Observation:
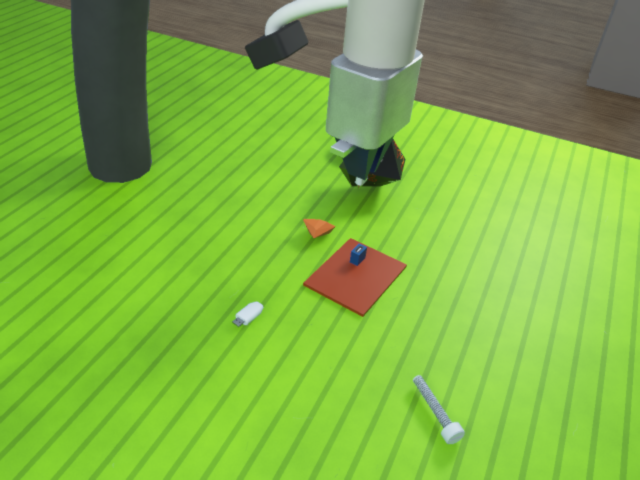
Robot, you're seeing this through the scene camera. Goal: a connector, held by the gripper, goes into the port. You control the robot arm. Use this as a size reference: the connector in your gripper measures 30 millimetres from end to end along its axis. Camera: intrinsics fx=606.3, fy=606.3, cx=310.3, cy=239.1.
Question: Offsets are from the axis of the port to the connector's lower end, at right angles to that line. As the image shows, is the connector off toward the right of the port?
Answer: No

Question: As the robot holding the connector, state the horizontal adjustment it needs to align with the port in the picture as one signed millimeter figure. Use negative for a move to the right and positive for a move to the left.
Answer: -7.6 mm

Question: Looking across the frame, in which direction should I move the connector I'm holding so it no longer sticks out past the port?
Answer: To the right.

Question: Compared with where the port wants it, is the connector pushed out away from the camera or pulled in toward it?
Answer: Pushed out

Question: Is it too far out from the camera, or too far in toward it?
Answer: Too far out from the camera, 35.2 mm.

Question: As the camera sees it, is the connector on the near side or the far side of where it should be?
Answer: the far side
